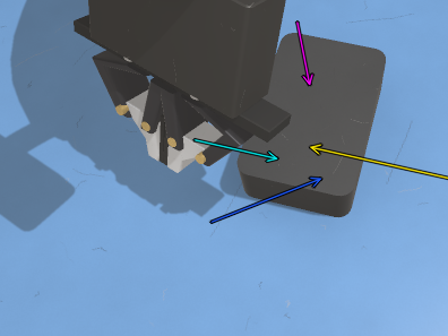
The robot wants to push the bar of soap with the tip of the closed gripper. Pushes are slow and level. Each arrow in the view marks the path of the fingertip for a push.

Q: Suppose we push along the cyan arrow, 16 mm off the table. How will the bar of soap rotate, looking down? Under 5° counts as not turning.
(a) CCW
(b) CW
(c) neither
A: a
